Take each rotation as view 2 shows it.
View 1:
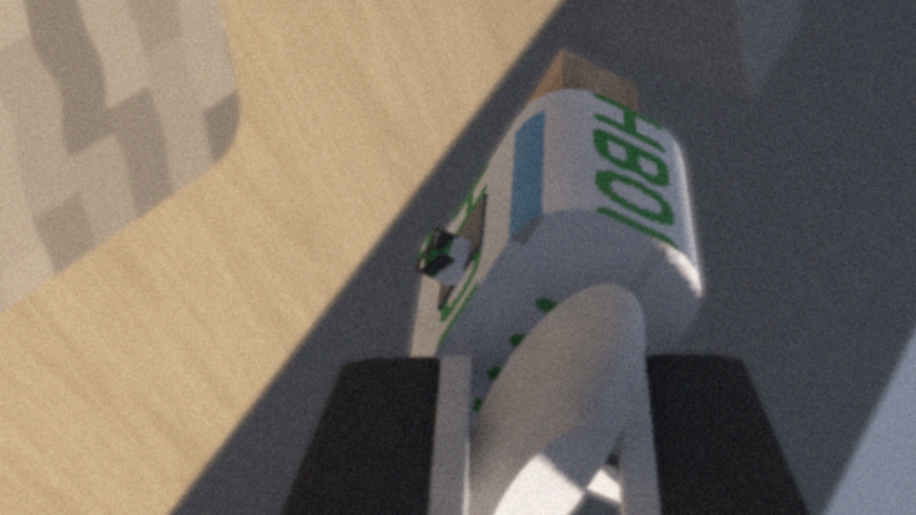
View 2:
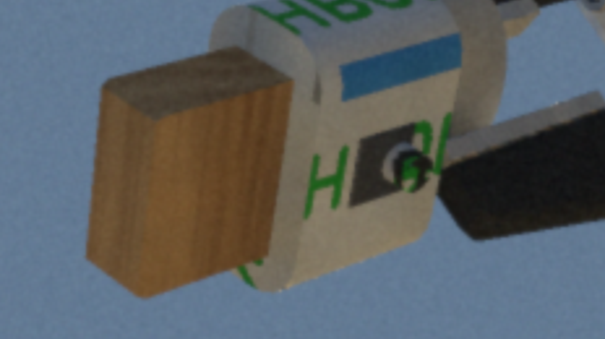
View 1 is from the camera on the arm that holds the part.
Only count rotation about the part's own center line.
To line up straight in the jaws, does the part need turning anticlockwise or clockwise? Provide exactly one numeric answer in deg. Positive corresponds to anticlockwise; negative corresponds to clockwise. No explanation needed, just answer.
-29

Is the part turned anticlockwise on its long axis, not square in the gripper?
Yes
